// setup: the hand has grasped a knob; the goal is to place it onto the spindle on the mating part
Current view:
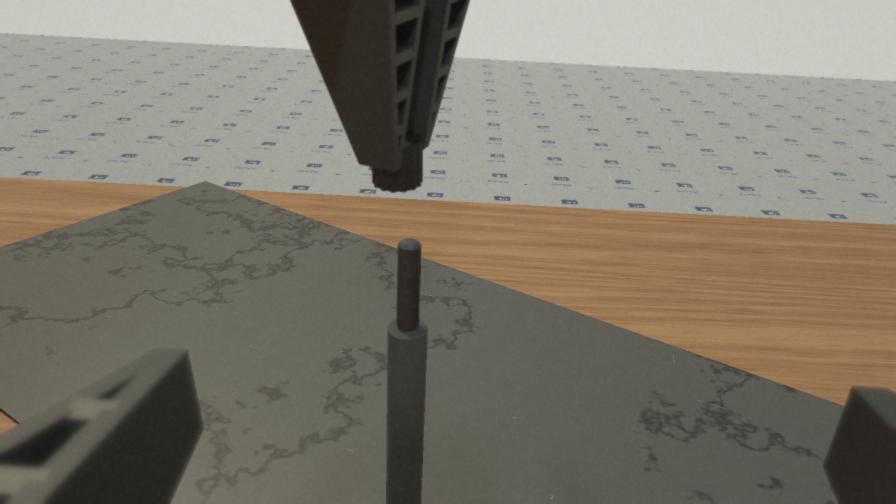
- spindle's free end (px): (409, 241)
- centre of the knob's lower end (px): (397, 182)
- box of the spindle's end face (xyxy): [400, 238, 418, 245]
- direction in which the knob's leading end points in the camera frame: [-0.02, 0.87, 0.49]
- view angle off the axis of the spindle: 64°
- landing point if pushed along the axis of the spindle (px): (396, 239)
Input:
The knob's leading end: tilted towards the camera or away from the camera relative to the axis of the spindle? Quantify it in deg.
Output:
4° away
